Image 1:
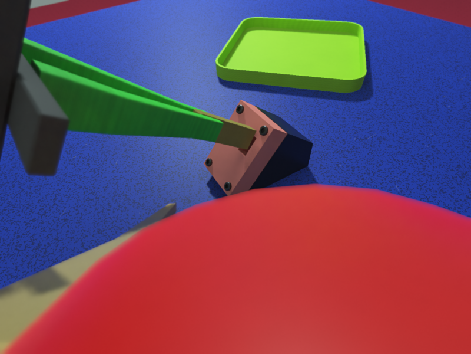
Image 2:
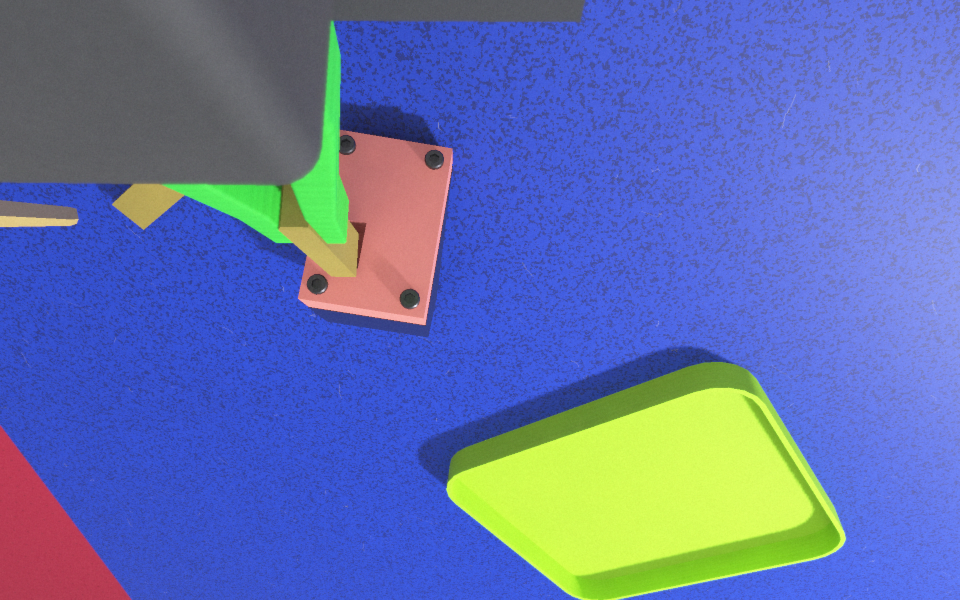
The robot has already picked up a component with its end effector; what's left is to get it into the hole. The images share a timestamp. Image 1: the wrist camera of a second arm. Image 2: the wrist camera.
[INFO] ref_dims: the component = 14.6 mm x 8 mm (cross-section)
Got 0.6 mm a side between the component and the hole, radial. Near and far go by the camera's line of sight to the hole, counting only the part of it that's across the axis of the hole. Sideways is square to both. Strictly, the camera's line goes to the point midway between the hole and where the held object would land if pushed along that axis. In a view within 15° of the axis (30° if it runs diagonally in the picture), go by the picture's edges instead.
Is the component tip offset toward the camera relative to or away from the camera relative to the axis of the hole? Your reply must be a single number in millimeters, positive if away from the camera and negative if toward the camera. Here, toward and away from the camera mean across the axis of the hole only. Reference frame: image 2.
-3.7
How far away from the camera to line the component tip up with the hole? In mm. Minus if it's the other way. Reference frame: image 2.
3.7
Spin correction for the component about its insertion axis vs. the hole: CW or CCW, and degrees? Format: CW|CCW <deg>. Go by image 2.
CW 8
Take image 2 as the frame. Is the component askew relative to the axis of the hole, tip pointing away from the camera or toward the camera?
toward
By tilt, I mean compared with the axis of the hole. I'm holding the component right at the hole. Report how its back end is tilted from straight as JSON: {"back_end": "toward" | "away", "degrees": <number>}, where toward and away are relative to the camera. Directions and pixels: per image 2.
{"back_end": "away", "degrees": 3}
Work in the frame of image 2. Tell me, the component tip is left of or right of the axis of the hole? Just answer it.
left
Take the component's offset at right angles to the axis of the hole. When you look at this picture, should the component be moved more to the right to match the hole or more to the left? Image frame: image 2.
right
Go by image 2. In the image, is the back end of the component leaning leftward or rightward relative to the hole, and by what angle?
Leftward, 3°
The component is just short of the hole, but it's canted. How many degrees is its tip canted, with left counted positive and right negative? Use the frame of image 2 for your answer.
-3°
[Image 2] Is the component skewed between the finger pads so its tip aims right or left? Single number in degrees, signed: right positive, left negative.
0
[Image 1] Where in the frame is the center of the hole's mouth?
(247, 144)
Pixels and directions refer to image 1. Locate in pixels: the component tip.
(248, 137)
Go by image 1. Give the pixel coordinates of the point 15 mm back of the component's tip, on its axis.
(234, 134)
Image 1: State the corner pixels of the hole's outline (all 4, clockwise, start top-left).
(249, 131), (256, 138), (244, 156), (237, 149)
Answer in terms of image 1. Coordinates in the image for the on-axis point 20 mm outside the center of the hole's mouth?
(227, 138)
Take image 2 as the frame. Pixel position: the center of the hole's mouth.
(348, 243)
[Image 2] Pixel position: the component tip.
(345, 255)
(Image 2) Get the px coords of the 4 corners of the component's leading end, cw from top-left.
(336, 235), (357, 236), (354, 275), (334, 275)
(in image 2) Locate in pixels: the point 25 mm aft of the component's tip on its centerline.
(325, 233)
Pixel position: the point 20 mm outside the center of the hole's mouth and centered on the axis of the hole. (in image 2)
(337, 225)
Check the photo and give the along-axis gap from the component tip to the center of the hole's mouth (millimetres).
1.7
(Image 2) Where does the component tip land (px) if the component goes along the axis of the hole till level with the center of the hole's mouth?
(346, 256)
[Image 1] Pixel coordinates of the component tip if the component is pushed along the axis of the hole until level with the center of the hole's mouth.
(250, 138)
